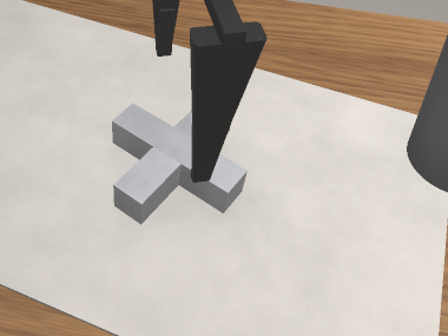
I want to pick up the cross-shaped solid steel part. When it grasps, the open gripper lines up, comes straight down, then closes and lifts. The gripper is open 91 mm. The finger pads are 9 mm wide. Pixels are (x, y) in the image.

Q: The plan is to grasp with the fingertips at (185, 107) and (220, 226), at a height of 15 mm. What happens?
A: It's held firmly, and lifts cleanly.
